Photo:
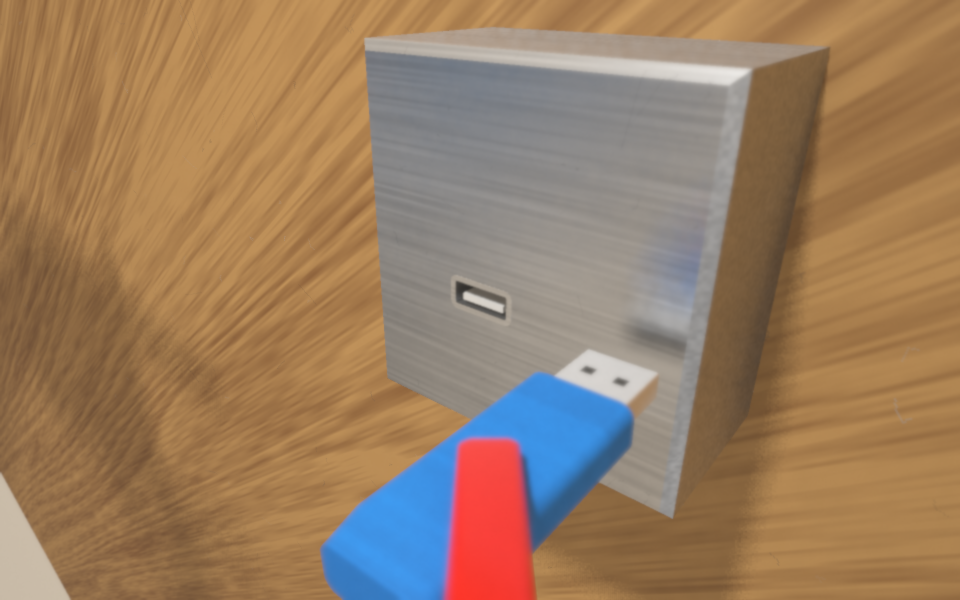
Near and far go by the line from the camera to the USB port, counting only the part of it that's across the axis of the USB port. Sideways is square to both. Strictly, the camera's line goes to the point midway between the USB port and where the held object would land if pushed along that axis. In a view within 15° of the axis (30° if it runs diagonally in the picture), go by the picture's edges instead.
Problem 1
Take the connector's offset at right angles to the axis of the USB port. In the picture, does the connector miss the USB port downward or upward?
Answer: It misses downward in the picture.
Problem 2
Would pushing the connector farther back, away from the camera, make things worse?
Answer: No
